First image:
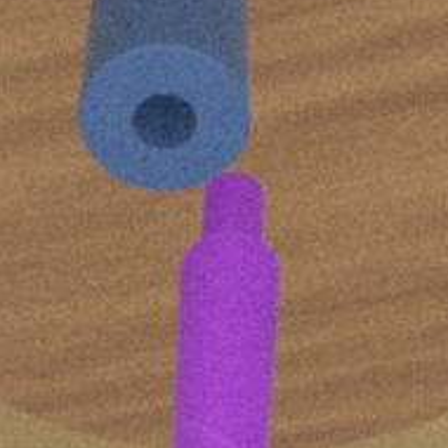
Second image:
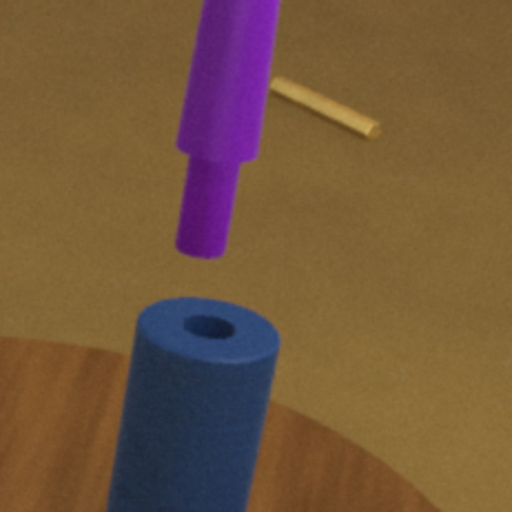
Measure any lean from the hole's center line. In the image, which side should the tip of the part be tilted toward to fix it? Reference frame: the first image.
Left
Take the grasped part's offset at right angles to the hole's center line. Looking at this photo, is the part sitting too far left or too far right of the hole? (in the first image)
It's sitting too far right.
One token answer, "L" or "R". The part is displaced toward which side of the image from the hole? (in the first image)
R
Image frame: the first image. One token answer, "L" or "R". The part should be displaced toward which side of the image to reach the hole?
L
